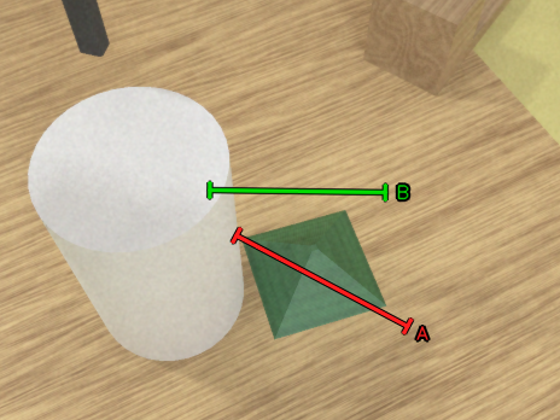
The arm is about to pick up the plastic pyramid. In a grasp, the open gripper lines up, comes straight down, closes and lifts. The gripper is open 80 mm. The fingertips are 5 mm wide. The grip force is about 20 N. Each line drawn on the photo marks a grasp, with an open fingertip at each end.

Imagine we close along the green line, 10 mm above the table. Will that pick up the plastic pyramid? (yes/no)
no
